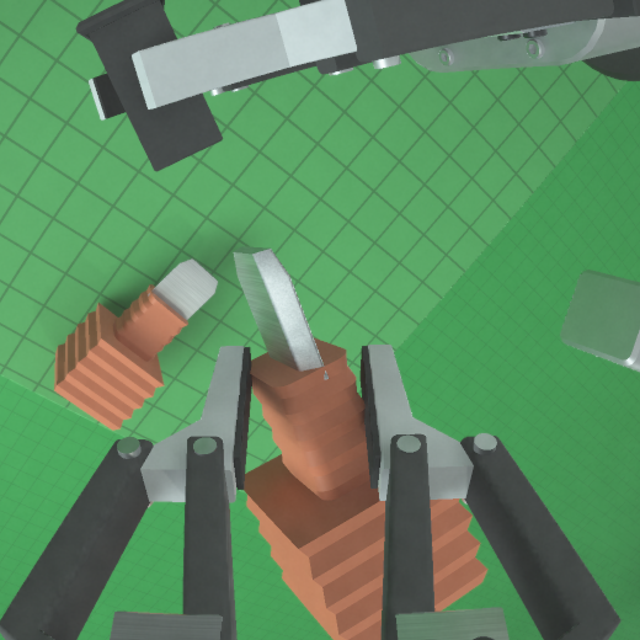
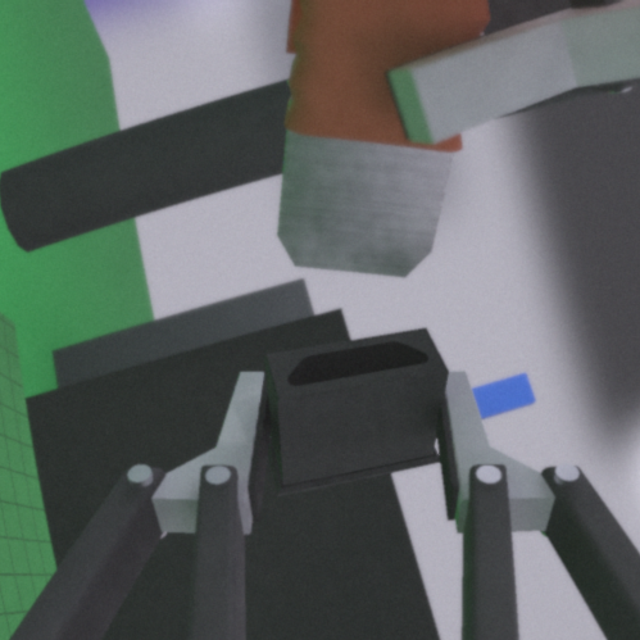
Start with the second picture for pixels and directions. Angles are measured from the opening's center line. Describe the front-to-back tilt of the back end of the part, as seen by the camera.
Leaning away from the camera

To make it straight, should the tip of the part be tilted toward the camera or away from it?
The tip should be tilted 6° away from the camera.

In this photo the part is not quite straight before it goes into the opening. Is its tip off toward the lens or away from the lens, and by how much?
Toward the lens, 6°

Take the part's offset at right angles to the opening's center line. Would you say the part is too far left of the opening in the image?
Yes

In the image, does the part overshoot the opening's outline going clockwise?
Yes.

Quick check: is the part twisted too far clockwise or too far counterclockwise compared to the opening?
clockwise

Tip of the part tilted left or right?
Left

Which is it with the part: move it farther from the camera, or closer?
Move it farther from the camera, 3.4 mm.
